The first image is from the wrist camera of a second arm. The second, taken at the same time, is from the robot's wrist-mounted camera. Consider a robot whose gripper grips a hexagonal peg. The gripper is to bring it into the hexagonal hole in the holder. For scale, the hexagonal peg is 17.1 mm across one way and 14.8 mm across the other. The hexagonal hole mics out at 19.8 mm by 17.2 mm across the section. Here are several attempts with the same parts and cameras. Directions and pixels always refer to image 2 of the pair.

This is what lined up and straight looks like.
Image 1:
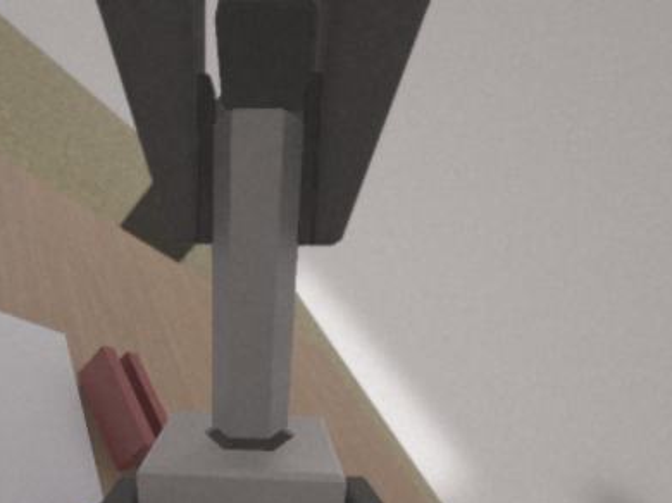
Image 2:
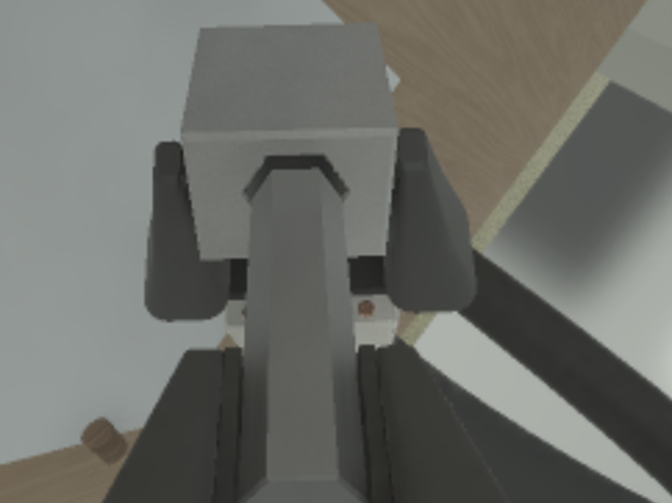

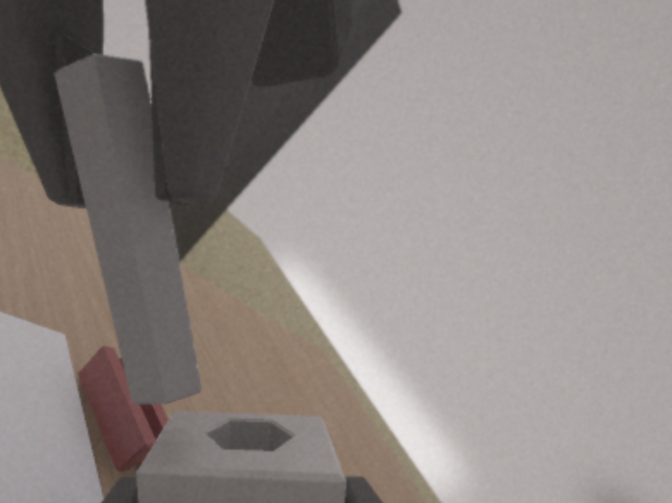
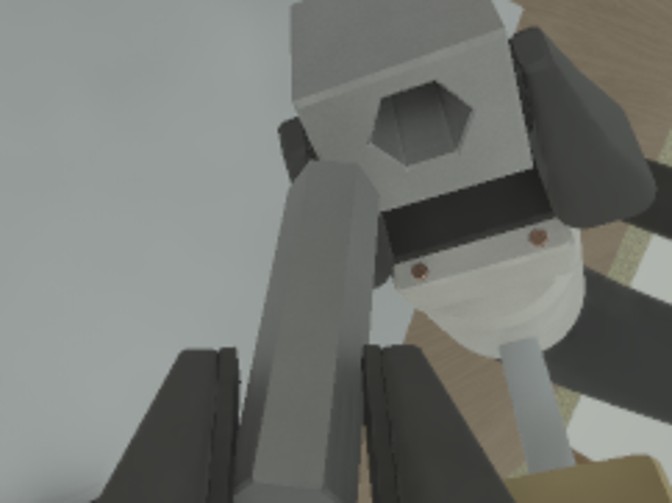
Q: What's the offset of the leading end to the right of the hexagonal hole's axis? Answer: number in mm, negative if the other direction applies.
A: -17.7
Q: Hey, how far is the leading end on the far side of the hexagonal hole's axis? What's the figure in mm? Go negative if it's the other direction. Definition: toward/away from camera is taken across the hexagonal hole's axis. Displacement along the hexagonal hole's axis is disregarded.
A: 3.9
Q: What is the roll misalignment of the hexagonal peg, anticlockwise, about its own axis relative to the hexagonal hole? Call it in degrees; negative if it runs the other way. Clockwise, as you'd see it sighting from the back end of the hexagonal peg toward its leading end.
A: -20
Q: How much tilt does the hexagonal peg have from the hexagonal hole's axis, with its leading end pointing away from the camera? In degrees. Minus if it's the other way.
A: -2
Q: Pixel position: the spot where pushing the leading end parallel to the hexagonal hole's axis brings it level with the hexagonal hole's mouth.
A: (331, 159)
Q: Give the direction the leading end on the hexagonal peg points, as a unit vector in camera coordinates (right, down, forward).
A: [0.15, -0.72, 0.68]

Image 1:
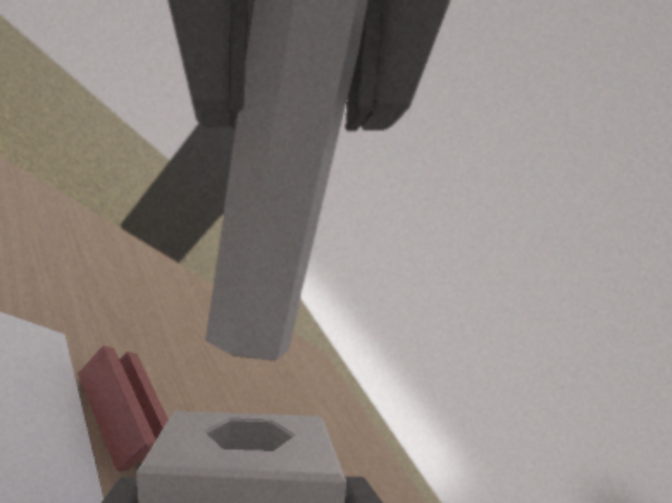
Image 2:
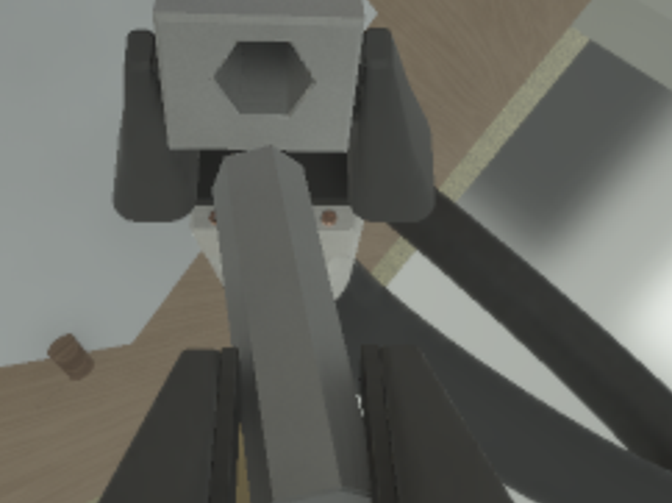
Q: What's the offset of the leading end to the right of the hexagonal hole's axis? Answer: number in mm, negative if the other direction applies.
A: -0.6
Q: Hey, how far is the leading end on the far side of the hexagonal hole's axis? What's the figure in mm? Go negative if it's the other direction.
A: 5.8
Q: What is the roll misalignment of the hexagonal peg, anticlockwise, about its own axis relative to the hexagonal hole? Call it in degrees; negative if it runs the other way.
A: 13
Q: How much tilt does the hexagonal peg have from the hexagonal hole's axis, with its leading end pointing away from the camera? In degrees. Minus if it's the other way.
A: -4
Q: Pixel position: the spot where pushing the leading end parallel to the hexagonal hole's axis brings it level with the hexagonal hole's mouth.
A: (259, 105)
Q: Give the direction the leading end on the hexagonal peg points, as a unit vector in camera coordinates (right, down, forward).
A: [-0.15, -0.78, 0.61]

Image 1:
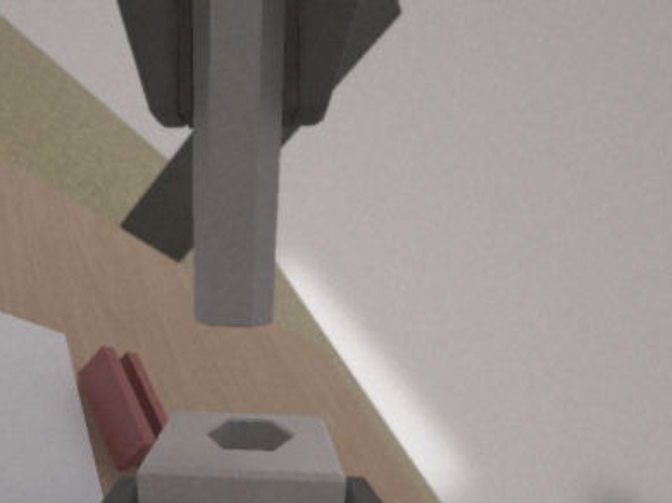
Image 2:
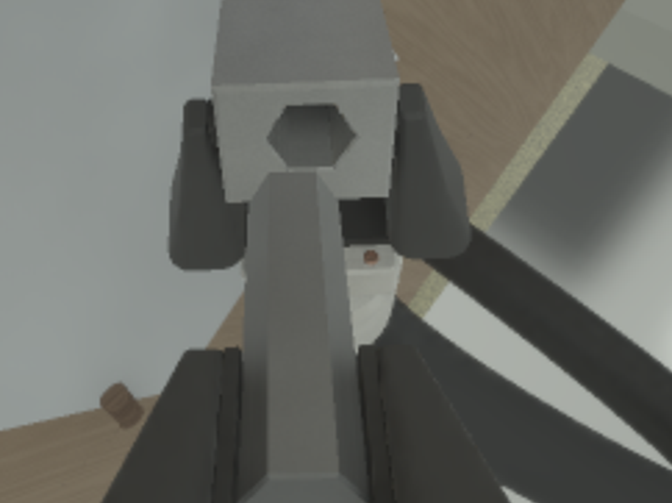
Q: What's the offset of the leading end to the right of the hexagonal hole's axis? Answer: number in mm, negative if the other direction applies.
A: -4.2
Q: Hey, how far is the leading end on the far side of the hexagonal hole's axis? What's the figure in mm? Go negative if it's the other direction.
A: -3.8
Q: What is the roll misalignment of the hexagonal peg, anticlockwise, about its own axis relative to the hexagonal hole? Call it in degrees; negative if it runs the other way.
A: 0
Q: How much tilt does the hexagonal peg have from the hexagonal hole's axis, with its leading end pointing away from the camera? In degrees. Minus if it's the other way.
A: 2
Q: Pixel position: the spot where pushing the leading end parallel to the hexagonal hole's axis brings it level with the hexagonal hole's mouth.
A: (290, 125)
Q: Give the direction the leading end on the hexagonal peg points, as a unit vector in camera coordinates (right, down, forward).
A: [-0.01, -0.67, 0.74]

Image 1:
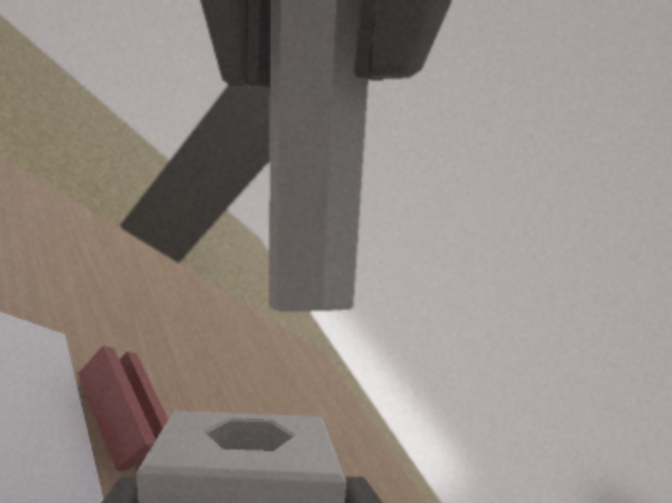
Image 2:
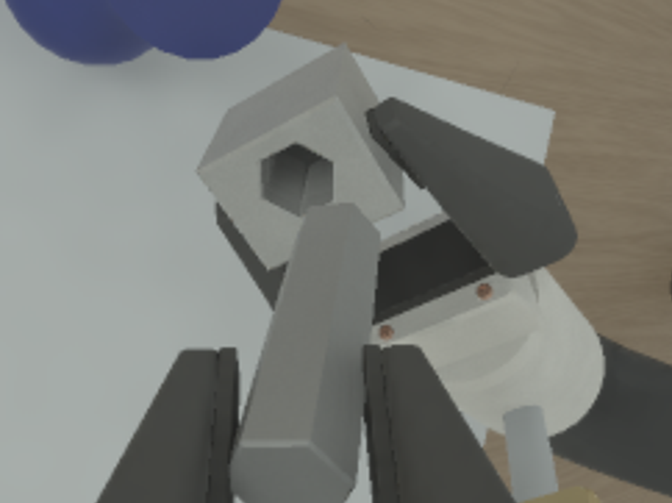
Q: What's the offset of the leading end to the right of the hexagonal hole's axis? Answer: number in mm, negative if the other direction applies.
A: 10.4
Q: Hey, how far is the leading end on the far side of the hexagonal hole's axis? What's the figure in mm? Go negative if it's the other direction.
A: -4.8
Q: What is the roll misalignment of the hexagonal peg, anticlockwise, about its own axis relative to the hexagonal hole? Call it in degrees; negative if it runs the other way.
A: -20
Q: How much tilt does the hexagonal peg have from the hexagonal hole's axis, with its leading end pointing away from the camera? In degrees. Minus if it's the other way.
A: 1
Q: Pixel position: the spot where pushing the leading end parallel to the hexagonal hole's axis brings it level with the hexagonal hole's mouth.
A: (344, 171)
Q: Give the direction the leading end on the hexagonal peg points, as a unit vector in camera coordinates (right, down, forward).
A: [0.18, -0.50, 0.85]
